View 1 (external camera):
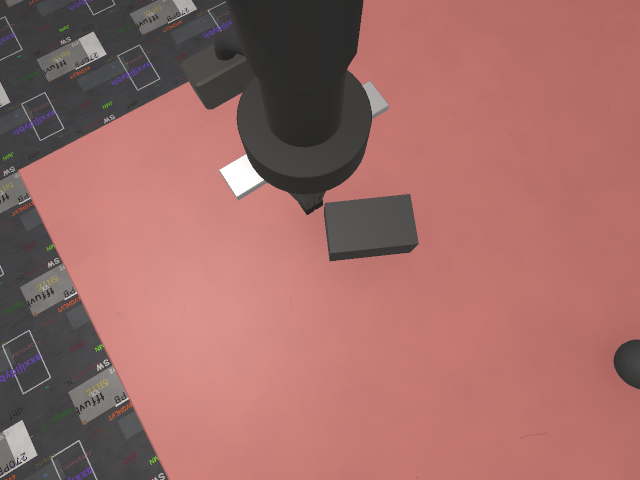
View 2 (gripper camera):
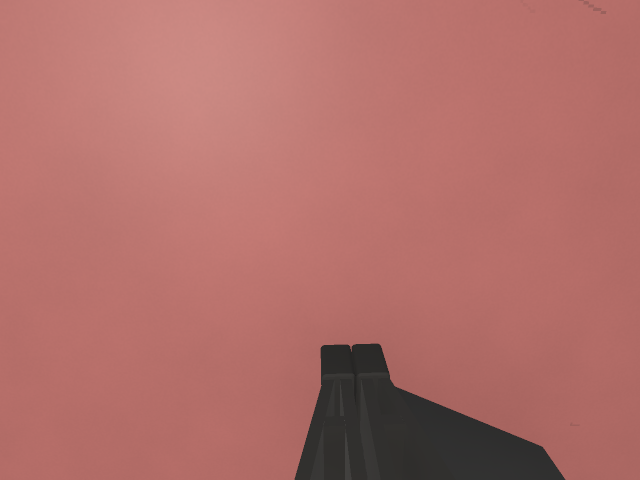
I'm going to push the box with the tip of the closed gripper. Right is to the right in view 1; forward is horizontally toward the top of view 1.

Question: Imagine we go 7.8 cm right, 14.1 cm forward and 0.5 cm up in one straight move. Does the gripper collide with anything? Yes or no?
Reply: No
